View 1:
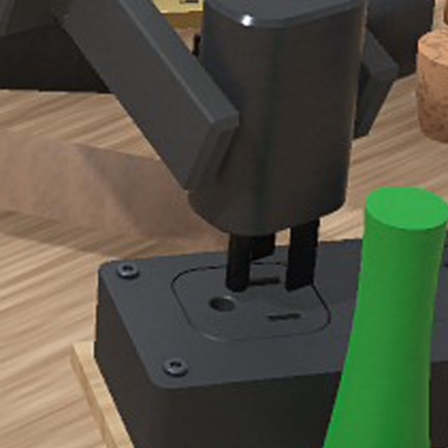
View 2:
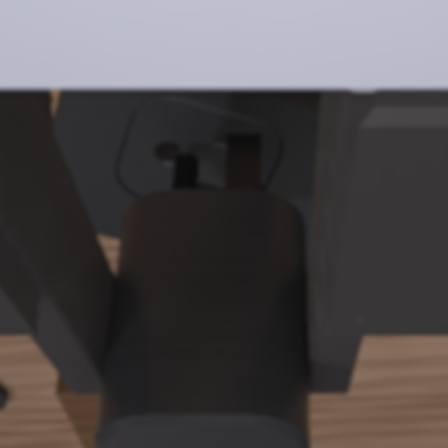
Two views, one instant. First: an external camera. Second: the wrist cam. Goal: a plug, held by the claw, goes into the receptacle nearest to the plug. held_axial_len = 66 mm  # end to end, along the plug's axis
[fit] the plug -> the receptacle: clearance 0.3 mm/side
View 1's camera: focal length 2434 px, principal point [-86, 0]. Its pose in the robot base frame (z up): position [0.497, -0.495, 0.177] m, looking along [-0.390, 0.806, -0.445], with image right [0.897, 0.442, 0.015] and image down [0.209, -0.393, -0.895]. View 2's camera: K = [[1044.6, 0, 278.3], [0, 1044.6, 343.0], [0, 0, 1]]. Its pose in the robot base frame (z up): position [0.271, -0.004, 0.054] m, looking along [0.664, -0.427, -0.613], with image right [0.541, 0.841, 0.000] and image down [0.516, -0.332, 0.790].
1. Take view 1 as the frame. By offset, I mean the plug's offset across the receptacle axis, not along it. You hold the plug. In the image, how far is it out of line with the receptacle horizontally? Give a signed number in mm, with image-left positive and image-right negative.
-1.4 mm
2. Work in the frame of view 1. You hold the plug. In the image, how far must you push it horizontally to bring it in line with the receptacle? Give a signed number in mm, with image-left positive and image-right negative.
+1.4 mm
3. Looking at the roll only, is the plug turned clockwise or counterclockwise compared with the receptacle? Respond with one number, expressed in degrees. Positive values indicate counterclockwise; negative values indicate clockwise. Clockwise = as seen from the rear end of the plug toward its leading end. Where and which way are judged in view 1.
20
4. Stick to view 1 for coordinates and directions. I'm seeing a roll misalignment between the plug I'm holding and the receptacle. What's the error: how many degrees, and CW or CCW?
20° CCW
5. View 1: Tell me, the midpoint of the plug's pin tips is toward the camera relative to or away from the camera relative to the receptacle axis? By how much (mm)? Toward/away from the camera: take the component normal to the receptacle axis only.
4.5 mm away
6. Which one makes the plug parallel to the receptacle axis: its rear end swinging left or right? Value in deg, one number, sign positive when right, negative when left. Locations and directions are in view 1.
0
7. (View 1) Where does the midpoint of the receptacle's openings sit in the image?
[250, 300]
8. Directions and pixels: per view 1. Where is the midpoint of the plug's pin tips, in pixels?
[259, 279]
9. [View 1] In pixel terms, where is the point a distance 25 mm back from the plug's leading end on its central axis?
[269, 173]
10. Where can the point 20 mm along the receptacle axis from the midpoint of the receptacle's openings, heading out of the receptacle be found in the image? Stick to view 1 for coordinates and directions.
[258, 216]
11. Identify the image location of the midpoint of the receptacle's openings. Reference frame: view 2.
[198, 161]
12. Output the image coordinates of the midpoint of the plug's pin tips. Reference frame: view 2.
[218, 160]
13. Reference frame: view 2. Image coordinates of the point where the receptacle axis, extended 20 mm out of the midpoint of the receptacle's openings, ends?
[193, 237]
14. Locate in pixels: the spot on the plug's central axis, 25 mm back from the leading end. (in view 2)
[213, 258]
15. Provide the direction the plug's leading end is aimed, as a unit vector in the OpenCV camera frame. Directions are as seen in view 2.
[0.00, -0.79, 0.61]
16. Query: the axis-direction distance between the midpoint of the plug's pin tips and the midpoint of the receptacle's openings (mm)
2.4
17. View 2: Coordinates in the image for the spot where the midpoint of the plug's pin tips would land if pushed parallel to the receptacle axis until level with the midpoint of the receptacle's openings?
[218, 151]
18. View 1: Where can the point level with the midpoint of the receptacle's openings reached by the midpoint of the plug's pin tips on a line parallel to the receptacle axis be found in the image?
[258, 289]
